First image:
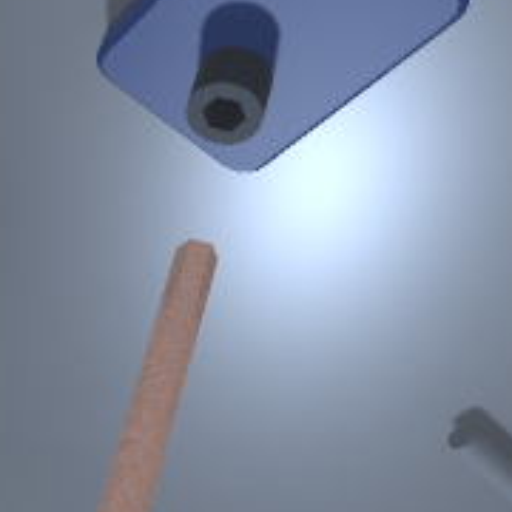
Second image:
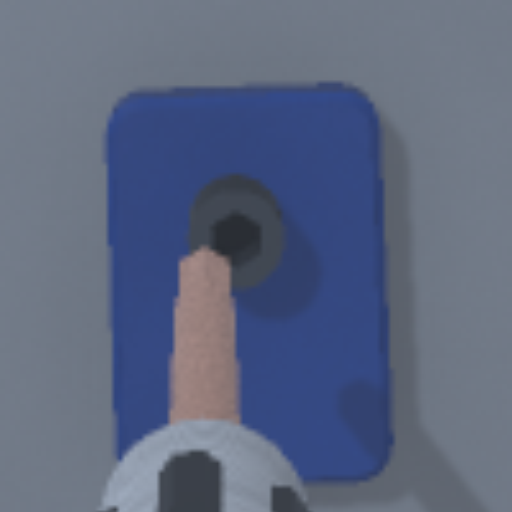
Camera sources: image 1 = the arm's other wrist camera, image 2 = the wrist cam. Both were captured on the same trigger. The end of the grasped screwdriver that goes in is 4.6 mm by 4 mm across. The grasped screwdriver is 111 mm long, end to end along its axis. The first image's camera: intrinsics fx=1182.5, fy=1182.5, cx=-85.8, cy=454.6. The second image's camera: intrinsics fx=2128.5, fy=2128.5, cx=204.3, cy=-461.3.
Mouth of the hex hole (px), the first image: [223, 114]
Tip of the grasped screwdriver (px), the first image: [197, 252]
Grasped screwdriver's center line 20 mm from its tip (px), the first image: [156, 395]
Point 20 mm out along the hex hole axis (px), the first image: [187, 238]
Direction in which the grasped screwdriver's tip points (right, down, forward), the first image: [0.33, -0.80, 0.50]
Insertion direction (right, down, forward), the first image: [0.33, -0.80, 0.50]
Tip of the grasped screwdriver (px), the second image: [204, 274]
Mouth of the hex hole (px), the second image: [236, 239]
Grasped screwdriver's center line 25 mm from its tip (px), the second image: [204, 370]
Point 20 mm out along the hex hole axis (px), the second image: [239, 302]
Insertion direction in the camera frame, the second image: [0.00, 0.07, 1.00]
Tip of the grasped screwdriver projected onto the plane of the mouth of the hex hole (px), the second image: [204, 218]
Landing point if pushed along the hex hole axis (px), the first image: [230, 138]
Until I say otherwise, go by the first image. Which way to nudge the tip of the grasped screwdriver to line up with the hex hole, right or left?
Left
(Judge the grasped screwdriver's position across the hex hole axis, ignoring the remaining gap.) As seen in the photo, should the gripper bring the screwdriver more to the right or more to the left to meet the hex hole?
It should bring it more to the left.
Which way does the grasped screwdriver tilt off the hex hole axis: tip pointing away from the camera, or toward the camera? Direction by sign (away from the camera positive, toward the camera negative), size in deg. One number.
0
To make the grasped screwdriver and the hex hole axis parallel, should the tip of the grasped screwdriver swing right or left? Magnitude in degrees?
0°
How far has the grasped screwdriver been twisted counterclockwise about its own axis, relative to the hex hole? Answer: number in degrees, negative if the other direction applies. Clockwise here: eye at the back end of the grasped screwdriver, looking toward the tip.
-2
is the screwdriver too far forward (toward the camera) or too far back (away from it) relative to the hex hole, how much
too far back, 3 mm
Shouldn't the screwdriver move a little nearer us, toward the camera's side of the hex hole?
Yes
